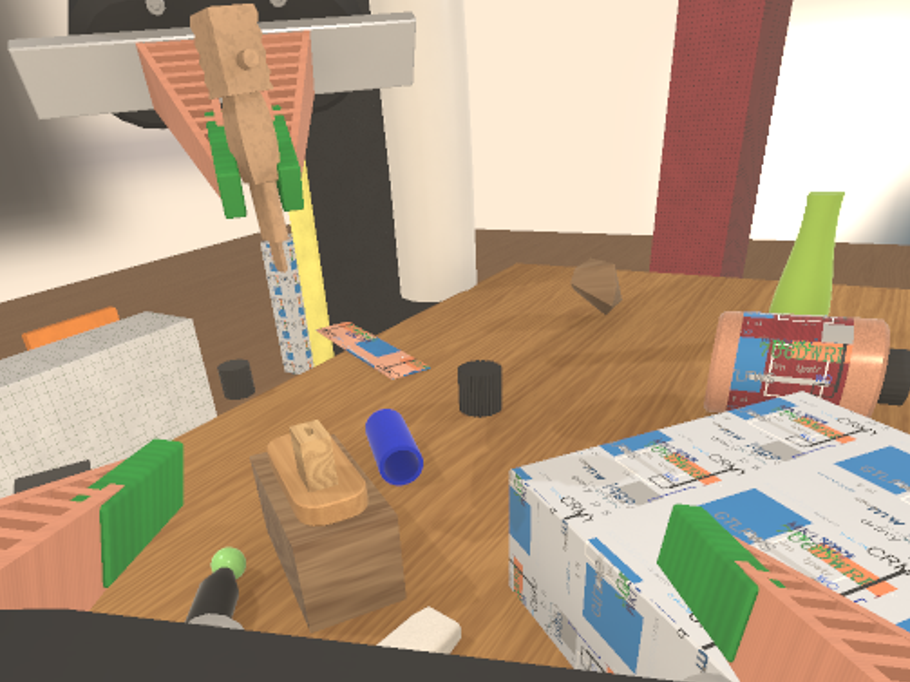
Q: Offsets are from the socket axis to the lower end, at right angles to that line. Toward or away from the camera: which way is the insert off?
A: Toward the camera
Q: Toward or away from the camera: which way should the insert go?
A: Away from the camera
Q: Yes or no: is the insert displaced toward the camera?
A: Yes
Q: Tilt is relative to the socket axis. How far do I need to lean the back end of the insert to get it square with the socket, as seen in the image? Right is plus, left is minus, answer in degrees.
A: 3°
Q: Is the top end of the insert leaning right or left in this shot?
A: Left.
